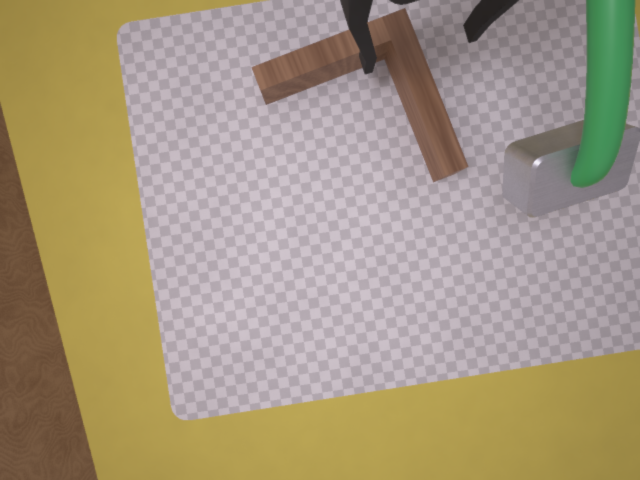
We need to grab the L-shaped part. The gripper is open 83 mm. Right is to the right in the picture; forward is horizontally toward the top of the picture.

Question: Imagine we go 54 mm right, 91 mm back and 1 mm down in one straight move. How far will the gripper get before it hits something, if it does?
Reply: All the way
